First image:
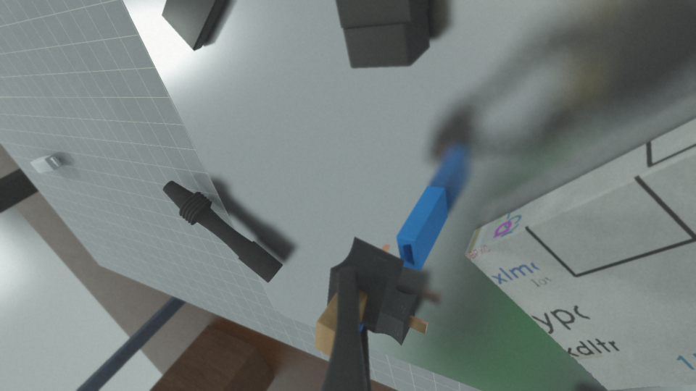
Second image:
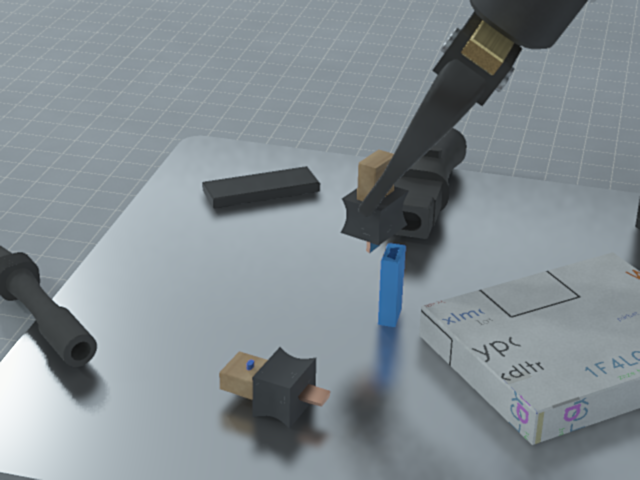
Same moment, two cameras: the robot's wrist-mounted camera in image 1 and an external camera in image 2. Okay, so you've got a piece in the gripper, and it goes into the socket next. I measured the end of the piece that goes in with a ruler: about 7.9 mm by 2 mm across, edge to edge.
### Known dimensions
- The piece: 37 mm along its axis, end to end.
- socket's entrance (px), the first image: (408, 254)
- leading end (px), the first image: (385, 251)
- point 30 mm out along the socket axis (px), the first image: (365, 330)
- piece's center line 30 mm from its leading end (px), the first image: (340, 322)
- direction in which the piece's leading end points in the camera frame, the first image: [0.49, -0.56, 0.67]
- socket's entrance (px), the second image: (393, 252)
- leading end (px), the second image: (372, 248)
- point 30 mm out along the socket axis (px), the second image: (397, 180)
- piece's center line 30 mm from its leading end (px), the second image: (376, 175)
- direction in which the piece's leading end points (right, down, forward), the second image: [-0.03, 0.88, 0.48]
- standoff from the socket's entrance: 0.5 mm
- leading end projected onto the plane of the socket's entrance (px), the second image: (372, 250)
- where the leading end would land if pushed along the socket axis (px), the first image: (386, 250)
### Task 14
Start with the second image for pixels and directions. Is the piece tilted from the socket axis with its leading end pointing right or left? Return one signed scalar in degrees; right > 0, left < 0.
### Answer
0
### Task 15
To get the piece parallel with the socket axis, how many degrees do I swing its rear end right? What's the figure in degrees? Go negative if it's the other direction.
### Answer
0
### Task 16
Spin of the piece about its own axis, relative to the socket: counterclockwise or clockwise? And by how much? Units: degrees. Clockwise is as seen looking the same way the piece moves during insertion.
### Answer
clockwise, 19°
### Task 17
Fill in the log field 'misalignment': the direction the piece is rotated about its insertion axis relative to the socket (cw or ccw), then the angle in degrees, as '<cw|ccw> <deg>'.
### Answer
cw 19
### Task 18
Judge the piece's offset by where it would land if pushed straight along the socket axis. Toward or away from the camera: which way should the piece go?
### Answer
Toward the camera
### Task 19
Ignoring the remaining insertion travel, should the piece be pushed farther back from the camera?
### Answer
No.
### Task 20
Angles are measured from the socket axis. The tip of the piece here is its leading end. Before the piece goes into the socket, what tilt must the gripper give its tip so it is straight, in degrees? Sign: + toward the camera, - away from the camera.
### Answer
-2°
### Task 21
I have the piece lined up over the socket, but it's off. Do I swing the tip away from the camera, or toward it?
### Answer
Away from the camera.
